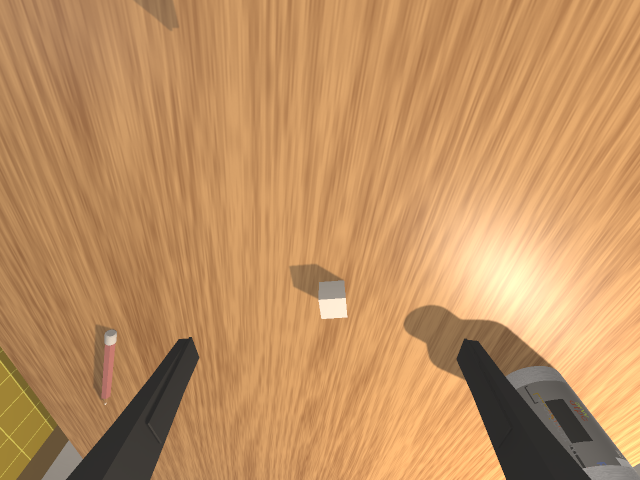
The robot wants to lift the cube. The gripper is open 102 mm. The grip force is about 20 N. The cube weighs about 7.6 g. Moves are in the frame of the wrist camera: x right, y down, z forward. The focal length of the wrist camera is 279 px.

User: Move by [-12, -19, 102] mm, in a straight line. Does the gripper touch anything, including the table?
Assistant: No.
